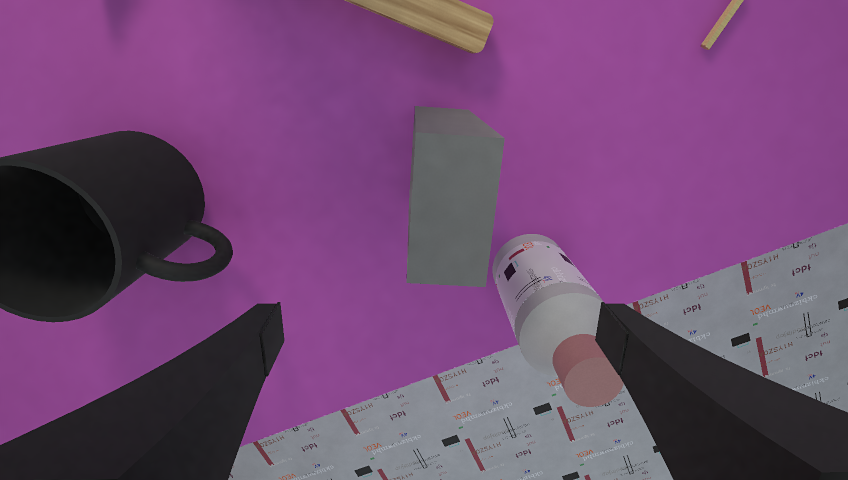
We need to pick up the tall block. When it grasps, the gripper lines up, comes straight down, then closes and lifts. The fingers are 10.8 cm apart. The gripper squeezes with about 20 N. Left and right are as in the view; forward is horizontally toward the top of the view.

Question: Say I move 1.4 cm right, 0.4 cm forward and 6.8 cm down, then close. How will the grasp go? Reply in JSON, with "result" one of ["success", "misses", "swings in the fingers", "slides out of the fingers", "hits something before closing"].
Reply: {"result": "success"}

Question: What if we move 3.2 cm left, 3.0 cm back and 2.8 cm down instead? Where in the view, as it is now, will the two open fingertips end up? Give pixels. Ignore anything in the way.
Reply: [231, 350] and [489, 349]

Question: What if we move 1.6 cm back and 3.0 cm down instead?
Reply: [306, 316] and [565, 316]
